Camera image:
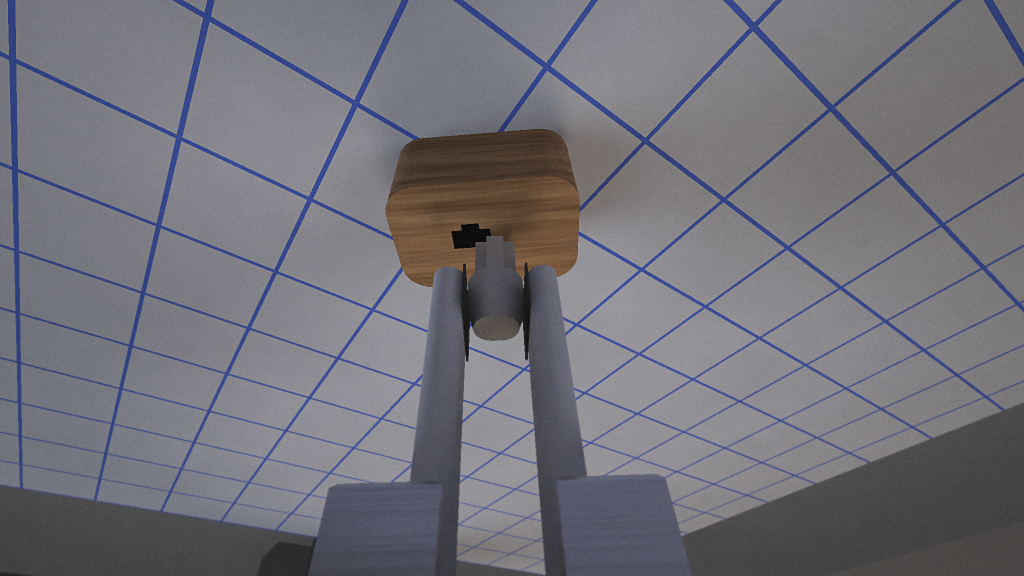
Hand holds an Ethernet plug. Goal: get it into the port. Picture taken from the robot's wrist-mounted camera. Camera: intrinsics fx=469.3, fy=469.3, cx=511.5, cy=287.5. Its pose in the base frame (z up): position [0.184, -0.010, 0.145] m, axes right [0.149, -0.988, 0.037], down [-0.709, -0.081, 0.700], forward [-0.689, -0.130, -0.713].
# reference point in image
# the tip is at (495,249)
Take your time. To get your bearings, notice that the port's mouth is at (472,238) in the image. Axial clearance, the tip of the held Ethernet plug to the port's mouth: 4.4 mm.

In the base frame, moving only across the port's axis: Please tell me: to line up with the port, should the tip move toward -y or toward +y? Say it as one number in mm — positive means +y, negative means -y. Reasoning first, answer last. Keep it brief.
Move to the right ≈ -7.2 mm, along [0.10, -1.00, 0.00]
Move further from the camera ≈ -0.6 mm, along [-1.00, -0.10, 0.00]
y: -7.2 × -1.0 + -0.6 × -0.1 = 7.3 mm
Final answer: 7.3

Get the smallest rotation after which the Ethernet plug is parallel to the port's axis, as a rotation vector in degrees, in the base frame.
[0, 0, 0]

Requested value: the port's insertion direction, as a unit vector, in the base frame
[0.00, 0.00, -1.00]

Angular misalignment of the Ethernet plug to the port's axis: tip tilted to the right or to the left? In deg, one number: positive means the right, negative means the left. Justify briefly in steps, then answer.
Tip at (495,249)
30 mm back along its center line: (496,322)
If it were straight, that would be at (496,322)
The difference has a component of 0.0 px to the right
At about 3.81 px/mm, that's 0.0 / 3.81 = 0.0 mm
Its back end leans asin(0.0 / 30) = 0° that way
Final answer: 0

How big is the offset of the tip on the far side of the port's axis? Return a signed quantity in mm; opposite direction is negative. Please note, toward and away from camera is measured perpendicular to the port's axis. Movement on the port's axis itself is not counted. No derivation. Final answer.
0.6

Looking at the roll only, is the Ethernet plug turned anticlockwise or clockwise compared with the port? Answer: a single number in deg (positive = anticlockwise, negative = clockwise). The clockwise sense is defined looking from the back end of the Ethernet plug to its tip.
-4

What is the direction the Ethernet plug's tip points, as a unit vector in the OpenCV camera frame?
[-0.04, -0.70, 0.71]

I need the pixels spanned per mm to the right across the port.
3.2

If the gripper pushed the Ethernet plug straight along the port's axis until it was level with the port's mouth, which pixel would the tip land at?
(494,240)
